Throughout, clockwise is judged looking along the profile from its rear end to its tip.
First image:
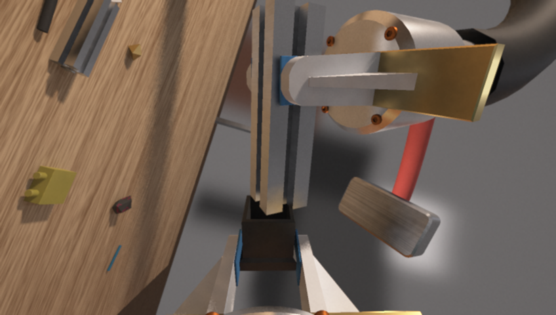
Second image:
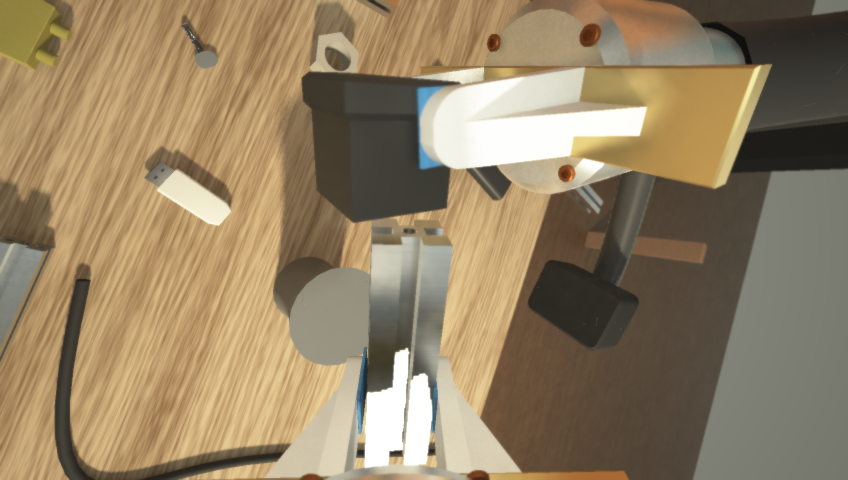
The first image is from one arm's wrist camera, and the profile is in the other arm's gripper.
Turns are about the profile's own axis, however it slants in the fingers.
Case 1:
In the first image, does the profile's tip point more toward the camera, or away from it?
away

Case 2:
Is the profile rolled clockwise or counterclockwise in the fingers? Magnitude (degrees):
clockwise, 5°
